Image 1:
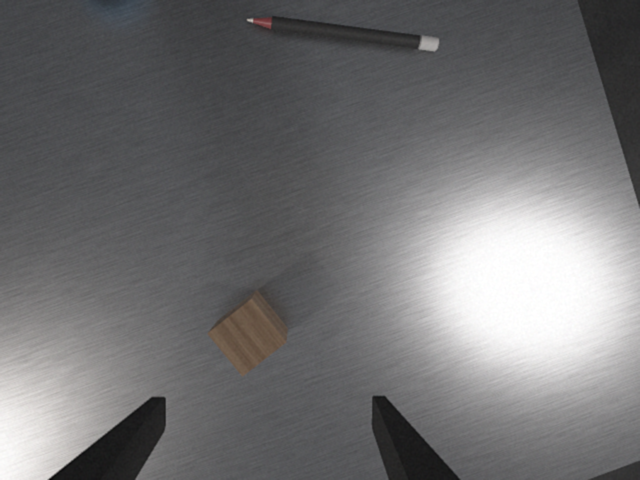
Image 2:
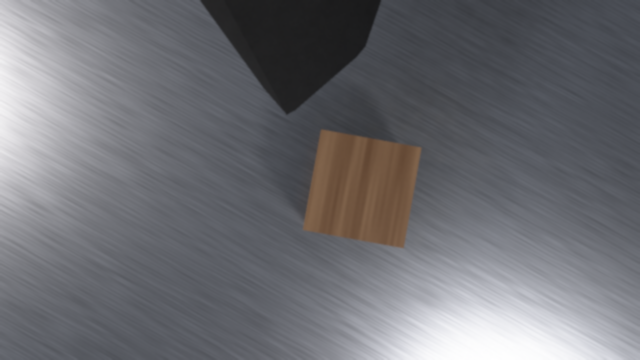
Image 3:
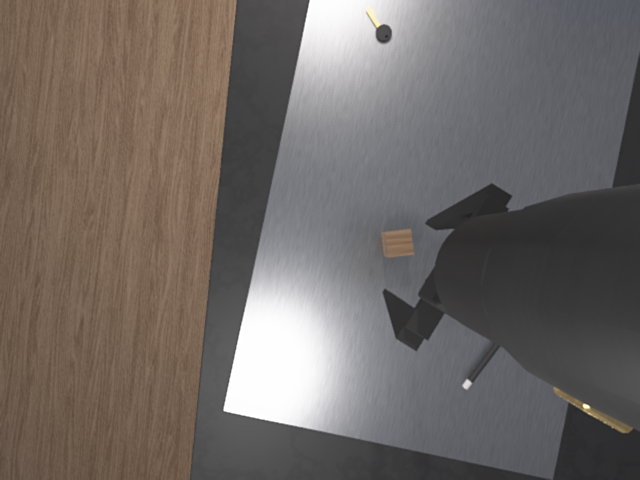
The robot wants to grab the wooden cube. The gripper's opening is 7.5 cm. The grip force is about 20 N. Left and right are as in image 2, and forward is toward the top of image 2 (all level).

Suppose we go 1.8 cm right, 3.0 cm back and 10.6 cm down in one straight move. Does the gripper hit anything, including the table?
Yes.
